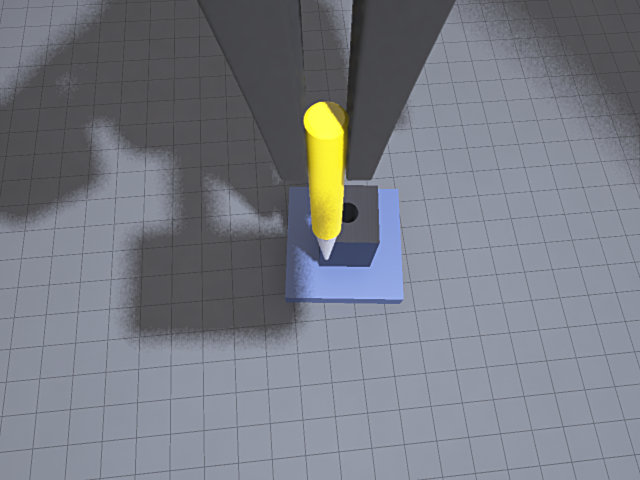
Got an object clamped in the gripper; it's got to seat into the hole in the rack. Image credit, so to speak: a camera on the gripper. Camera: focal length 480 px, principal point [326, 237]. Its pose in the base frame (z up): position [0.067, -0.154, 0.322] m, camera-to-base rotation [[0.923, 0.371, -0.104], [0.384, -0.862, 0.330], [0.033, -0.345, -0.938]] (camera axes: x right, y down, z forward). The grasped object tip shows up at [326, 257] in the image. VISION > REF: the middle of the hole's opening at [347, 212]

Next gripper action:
Swing the object's top 2.1 degrees right, pivoting on its lower end. Move the object 6.1 mm right and 24.4 mm to the far side. Then slide it straight in.

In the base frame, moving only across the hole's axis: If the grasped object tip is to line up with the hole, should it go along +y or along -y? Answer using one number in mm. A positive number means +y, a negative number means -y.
25.2

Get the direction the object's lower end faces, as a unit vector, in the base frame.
[0.04, -0.01, -1.00]

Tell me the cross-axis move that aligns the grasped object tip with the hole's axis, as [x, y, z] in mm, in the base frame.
[0.1, 25.2, 0.0]

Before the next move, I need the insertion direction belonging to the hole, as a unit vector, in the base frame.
[0.00, 0.00, -1.00]
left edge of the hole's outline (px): [336, 210]
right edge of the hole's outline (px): [358, 214]
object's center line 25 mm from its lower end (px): [326, 236]
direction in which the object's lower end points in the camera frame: [0.00, 0.37, 0.93]
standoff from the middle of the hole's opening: 4.1 mm
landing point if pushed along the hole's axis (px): [326, 260]
